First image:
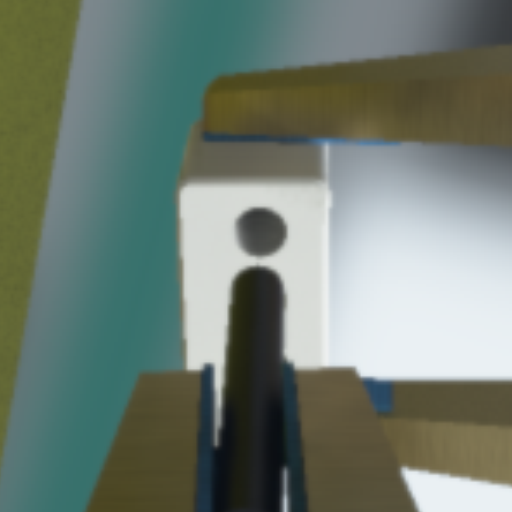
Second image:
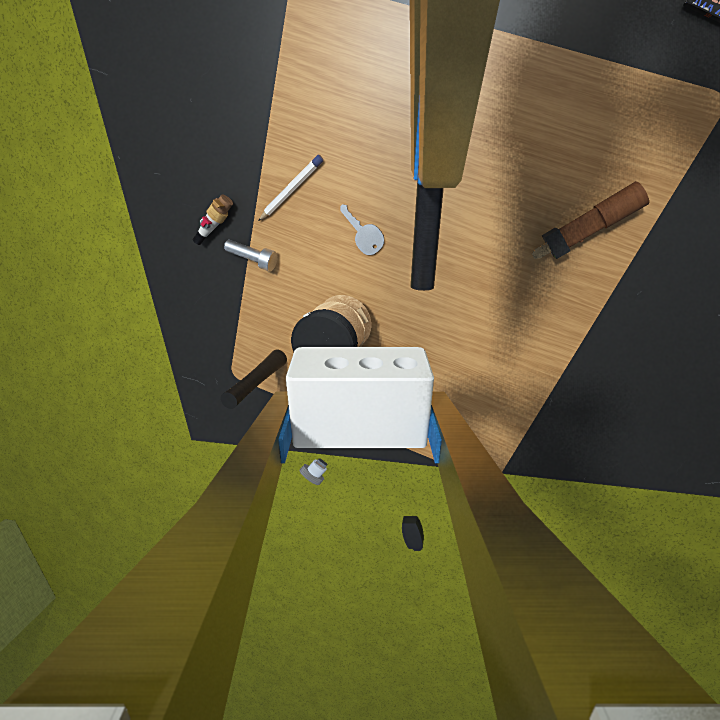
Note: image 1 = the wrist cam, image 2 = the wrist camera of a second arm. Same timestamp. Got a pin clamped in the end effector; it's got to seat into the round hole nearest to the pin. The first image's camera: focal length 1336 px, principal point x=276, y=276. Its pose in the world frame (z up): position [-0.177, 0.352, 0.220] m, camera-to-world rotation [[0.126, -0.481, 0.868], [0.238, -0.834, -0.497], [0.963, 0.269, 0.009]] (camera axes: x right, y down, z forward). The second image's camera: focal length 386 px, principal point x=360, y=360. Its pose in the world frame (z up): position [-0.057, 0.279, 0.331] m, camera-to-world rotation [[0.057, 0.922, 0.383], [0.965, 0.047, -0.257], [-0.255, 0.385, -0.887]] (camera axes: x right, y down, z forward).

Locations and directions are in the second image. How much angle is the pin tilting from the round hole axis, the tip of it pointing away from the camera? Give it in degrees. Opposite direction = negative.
1

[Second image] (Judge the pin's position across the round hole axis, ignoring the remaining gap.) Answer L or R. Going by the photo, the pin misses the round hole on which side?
R

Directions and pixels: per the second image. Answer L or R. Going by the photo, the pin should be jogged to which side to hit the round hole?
L
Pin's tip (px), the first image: x=257, y=289
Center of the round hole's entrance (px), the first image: x=260, y=232
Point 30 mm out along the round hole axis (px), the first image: x=251, y=330
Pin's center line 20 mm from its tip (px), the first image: x=254, y=369
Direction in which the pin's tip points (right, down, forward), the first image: [0.01, -0.43, 0.90]
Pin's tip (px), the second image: x=422, y=286
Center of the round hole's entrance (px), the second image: x=405, y=363
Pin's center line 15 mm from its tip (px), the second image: x=426, y=233
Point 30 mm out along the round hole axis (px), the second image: x=411, y=270
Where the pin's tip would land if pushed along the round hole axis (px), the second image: x=416, y=363
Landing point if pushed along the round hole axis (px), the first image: x=264, y=210
